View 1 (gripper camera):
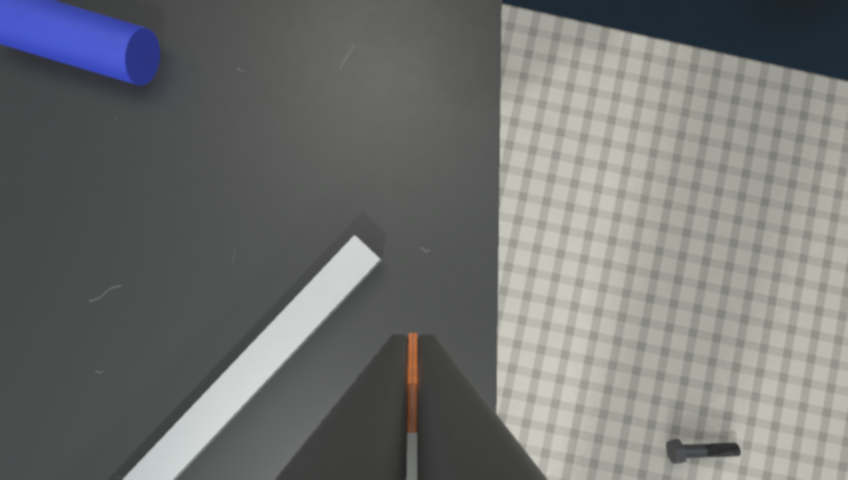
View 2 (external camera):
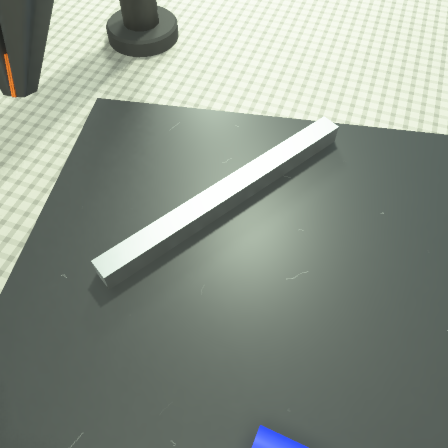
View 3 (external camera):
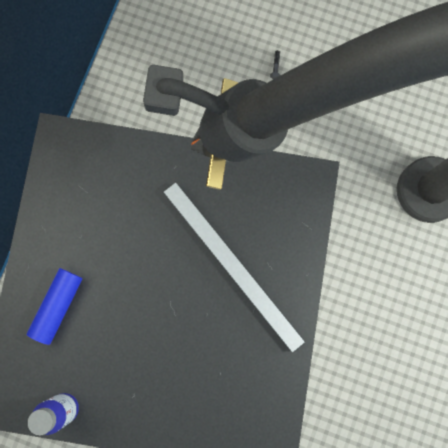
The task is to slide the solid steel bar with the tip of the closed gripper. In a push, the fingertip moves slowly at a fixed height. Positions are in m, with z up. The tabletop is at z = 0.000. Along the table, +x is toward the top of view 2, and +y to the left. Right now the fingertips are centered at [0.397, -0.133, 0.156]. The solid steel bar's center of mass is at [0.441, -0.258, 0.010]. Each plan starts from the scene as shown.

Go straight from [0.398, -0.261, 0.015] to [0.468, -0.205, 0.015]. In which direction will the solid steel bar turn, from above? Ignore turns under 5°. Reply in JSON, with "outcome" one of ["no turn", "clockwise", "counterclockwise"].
{"outcome": "clockwise"}

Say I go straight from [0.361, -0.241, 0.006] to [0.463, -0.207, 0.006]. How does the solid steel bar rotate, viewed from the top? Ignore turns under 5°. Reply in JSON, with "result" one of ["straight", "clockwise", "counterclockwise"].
{"result": "clockwise"}

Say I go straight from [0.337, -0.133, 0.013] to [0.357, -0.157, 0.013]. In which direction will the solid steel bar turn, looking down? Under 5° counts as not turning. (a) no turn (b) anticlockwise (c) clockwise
a

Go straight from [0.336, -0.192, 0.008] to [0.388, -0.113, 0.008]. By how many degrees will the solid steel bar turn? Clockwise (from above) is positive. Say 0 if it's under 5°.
21

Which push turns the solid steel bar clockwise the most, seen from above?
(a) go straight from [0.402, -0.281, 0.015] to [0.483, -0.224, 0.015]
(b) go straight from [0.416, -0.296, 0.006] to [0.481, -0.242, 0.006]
(a)

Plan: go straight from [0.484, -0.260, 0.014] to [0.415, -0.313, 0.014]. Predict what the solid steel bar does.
It slides, and turns clockwise by about 30° (seen from above).

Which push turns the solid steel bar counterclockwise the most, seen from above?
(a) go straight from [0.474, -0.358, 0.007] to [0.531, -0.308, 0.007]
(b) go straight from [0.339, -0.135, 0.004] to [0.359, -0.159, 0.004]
(a)
